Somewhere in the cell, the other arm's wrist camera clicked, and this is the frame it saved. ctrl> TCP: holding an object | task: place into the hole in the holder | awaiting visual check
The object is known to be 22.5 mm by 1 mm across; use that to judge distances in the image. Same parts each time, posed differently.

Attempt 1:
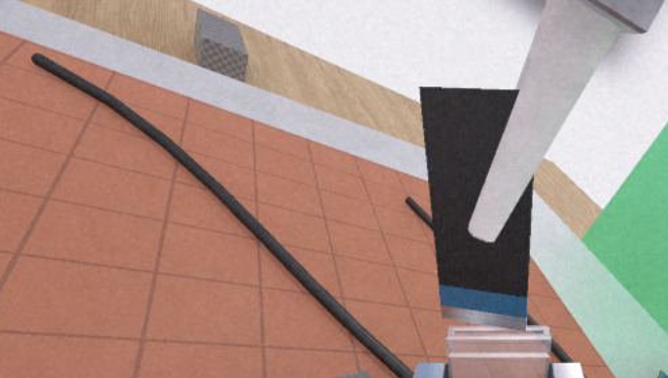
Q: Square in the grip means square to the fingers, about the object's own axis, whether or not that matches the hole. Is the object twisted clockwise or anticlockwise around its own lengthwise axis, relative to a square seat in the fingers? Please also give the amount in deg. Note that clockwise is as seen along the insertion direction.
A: 15° clockwise

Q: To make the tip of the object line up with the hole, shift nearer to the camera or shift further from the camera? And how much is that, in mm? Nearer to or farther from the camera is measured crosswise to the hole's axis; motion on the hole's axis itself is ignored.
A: 0.7 mm nearer
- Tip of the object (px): x=483, y=323
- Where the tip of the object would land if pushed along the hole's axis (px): x=483, y=329
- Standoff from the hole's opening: 2.1 mm

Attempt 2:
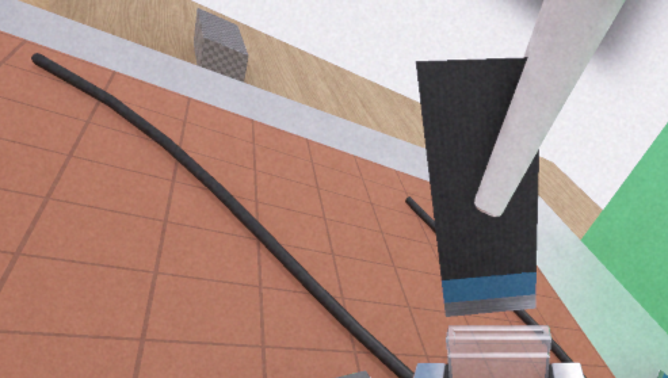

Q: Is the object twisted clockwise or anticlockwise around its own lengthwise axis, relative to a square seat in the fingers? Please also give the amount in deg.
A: 8° anticlockwise

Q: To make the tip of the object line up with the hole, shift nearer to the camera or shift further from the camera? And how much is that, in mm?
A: 0.6 mm further
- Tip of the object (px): x=490, y=311
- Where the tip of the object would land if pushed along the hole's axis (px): x=491, y=332
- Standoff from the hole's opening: 6.6 mm

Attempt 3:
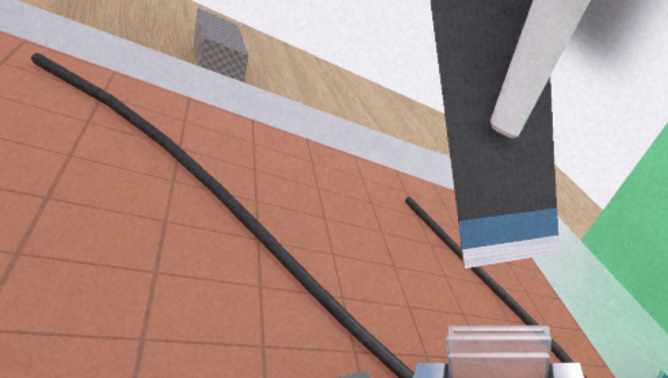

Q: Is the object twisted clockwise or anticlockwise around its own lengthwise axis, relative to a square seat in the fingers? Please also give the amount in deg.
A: 20° anticlockwise

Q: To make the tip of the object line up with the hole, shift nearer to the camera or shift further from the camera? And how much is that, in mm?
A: 2.1 mm further
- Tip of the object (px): x=513, y=260
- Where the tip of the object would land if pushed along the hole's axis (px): x=511, y=336
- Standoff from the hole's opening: 21.6 mm

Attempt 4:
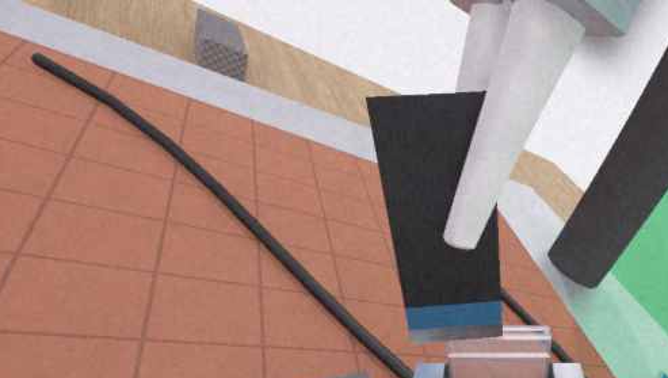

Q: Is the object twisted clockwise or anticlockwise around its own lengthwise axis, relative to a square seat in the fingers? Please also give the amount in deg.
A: 24° clockwise

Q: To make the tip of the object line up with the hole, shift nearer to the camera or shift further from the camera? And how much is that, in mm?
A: 4.9 mm further
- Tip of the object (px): x=457, y=339
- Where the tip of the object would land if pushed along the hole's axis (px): x=457, y=344
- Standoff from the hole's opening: 1.7 mm

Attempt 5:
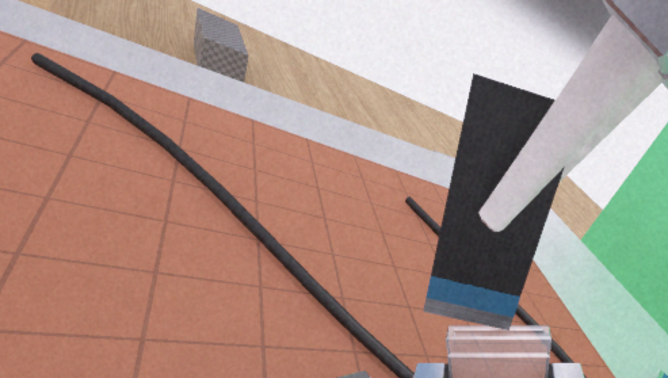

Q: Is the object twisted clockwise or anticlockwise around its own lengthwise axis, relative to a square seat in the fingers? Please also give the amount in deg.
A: 26° anticlockwise

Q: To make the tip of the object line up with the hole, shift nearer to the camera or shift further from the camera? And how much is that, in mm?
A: 0.8 mm nearer
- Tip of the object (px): x=466, y=320
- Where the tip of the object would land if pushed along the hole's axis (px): x=467, y=330
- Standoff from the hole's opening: 3.2 mm

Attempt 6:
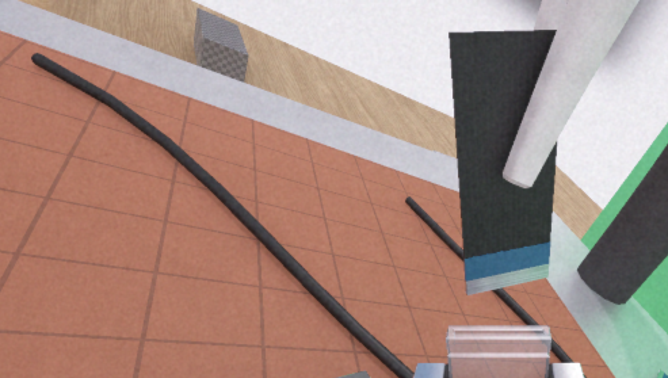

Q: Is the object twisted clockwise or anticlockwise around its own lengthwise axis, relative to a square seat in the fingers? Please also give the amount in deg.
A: 0°

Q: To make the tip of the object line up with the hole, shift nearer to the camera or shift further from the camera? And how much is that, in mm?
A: 5.6 mm nearer
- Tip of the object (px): x=508, y=285
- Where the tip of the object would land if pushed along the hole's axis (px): x=507, y=318
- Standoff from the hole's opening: 10.6 mm

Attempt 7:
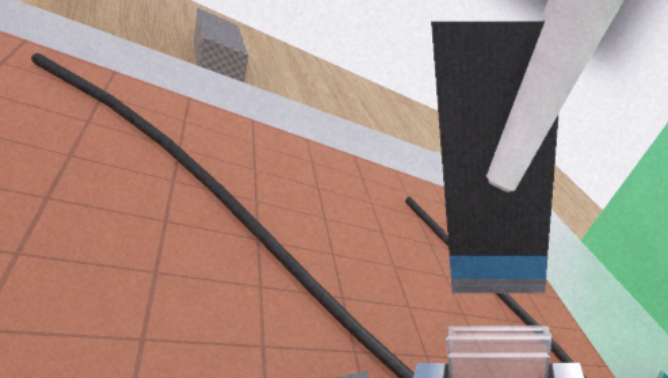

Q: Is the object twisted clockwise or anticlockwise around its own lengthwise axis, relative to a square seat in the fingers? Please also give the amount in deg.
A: 0°

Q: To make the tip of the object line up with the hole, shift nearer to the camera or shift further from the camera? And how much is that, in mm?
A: 0.0 mm
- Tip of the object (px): x=498, y=292
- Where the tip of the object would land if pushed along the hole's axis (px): x=498, y=331
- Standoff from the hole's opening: 11.9 mm

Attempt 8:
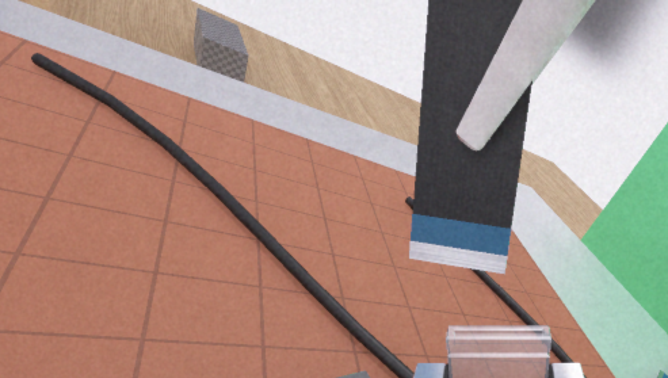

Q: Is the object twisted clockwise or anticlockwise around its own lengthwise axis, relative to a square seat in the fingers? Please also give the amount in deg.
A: 1° clockwise

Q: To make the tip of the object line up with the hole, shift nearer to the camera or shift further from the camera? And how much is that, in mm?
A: 0.7 mm further
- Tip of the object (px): x=456, y=265
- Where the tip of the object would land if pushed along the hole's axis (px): x=461, y=334
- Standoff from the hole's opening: 19.7 mm
